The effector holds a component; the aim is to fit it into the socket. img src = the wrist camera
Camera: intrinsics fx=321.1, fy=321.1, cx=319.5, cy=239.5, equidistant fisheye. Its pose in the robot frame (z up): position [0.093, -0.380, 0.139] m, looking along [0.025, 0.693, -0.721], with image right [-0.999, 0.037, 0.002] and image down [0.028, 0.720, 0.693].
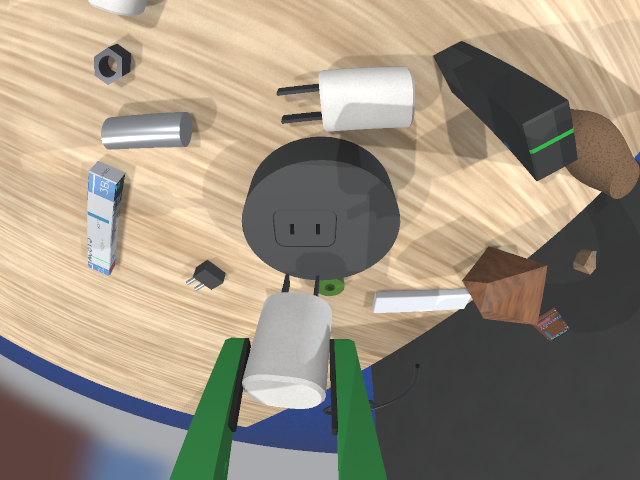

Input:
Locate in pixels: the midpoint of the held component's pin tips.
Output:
(302, 279)
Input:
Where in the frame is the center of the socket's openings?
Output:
(305, 229)
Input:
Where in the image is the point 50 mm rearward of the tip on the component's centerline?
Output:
(284, 383)
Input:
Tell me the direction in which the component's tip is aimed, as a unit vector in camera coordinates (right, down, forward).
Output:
[0.08, -0.57, 0.82]
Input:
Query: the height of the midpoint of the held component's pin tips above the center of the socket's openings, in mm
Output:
30.8 mm
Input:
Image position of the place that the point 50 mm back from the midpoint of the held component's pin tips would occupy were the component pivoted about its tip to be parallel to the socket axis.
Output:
(298, 393)
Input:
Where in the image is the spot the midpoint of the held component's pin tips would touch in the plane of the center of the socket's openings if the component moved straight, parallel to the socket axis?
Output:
(305, 230)
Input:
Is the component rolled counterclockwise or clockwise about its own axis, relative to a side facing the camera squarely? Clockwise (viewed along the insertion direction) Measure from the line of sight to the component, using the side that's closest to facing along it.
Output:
counterclockwise
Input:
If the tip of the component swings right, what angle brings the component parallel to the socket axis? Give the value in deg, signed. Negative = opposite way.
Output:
-5
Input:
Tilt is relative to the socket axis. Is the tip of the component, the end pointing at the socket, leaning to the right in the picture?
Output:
Yes
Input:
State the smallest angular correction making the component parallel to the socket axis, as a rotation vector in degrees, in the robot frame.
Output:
[-9, -4, 0]
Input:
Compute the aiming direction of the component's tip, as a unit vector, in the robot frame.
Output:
[-0.07, 0.16, -0.98]
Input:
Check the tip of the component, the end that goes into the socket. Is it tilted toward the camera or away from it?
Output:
Away from it
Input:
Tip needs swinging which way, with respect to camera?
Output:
Toward the camera.
